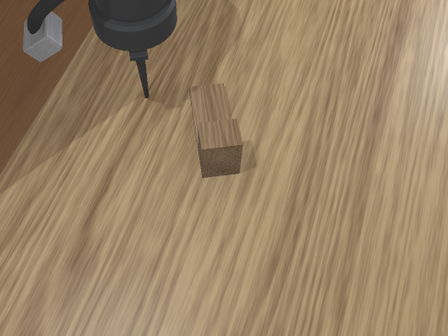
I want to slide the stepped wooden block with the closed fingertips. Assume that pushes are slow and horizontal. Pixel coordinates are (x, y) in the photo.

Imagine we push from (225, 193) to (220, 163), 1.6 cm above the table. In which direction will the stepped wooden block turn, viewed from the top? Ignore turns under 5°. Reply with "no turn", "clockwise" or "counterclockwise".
no turn
